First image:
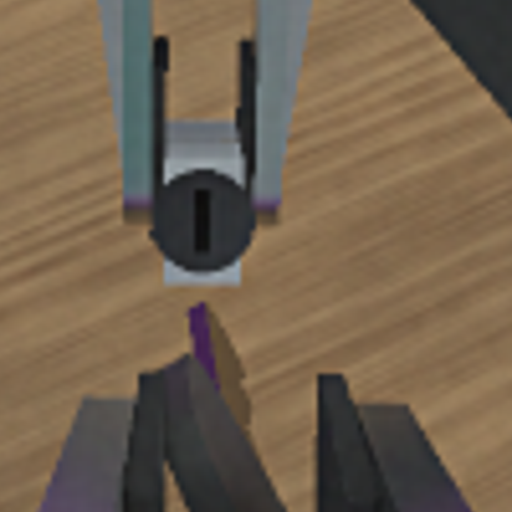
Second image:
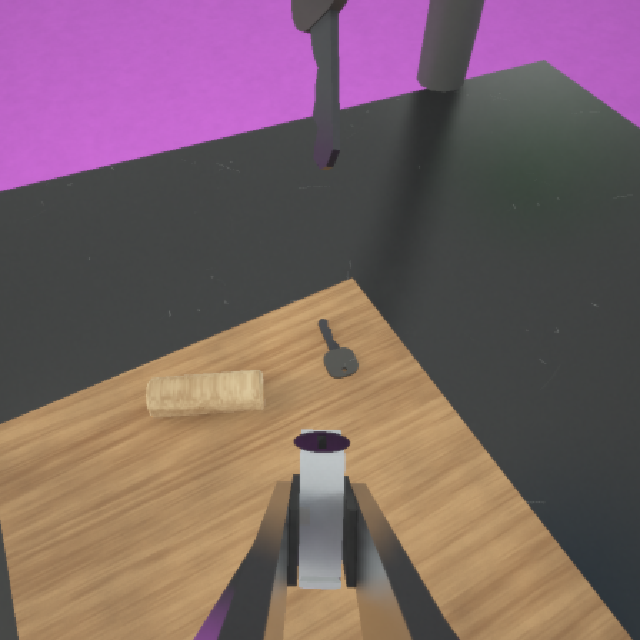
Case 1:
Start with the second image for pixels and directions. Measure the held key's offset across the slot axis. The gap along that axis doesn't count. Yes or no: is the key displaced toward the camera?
Yes

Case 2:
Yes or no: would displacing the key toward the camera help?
No

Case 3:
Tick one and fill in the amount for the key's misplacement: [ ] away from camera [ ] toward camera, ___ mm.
Toward camera, 3.1 mm

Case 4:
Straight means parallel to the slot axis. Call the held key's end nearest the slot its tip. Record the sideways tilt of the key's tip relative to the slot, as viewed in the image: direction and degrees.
Right, 2°

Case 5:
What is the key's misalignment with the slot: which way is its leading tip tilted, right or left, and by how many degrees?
Right, 2 degrees

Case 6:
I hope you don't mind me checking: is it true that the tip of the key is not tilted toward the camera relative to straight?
No
